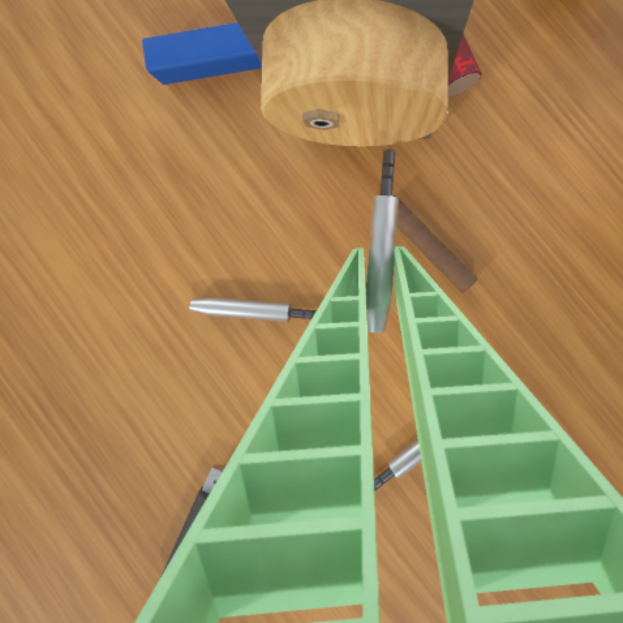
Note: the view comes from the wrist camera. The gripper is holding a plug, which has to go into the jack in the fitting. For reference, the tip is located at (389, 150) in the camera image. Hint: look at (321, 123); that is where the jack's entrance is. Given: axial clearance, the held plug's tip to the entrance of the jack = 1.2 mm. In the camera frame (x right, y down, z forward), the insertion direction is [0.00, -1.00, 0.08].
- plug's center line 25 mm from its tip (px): (383, 236)
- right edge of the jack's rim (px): (329, 123)
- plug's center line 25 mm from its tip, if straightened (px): (389, 236)
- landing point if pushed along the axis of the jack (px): (389, 146)
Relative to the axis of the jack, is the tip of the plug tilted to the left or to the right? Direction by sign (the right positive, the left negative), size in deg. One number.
4
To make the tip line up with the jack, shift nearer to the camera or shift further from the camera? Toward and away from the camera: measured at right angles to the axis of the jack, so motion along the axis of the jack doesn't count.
nearer
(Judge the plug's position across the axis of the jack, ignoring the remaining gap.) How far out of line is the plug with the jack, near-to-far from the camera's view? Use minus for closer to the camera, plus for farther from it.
+17.2 mm
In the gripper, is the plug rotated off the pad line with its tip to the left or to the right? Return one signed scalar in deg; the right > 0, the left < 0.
7
